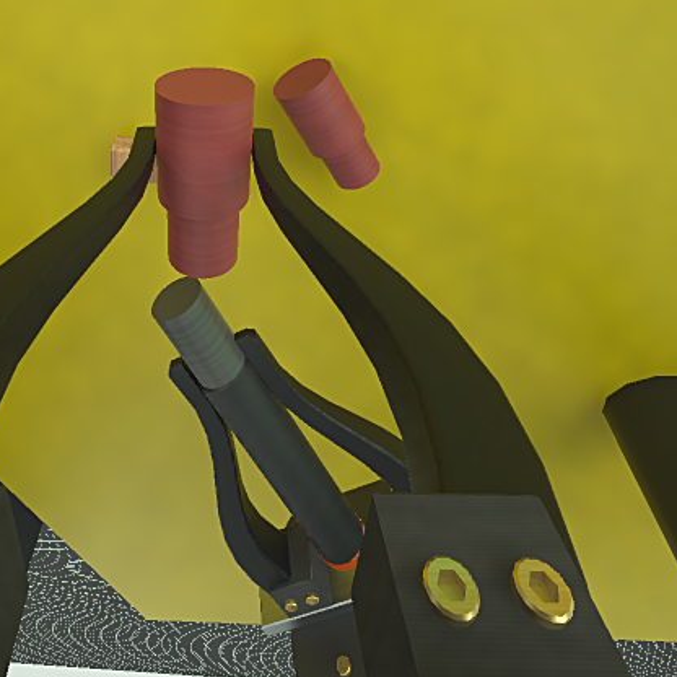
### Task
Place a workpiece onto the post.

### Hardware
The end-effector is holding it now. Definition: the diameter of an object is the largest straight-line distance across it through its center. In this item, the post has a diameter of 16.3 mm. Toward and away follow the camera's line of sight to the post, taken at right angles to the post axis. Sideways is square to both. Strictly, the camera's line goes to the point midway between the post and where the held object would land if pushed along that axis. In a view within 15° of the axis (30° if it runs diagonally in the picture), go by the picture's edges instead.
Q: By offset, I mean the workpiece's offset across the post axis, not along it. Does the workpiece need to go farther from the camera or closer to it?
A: Closer to the camera, by 1.9 mm.
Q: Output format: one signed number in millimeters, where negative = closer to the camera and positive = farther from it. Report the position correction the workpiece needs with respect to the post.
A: -1.9
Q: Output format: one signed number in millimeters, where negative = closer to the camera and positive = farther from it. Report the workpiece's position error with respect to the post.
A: 1.9
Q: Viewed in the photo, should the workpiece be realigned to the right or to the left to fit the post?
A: Left
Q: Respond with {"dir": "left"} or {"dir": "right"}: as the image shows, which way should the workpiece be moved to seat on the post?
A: {"dir": "left"}
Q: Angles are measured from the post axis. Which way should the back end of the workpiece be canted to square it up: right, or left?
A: It should be canted left.
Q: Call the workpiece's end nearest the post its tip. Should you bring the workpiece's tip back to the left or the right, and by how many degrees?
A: The right, 24.9°
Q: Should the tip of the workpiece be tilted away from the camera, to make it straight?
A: No
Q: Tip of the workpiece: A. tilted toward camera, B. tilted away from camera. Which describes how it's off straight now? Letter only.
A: B
